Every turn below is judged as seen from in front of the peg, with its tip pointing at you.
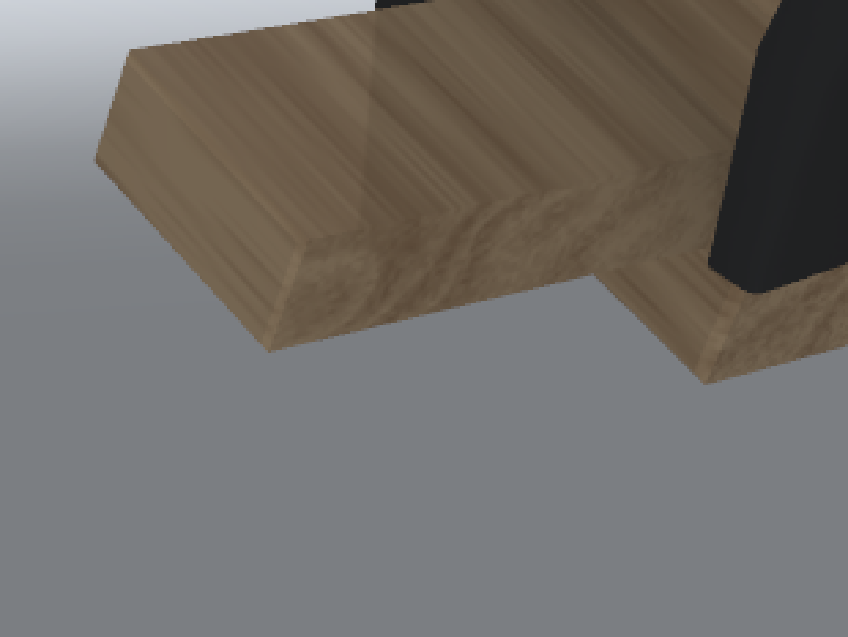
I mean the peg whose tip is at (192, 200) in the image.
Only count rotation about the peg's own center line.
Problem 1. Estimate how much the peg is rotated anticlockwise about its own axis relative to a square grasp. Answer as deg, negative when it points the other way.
-9.9

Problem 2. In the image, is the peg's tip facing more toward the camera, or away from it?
Toward
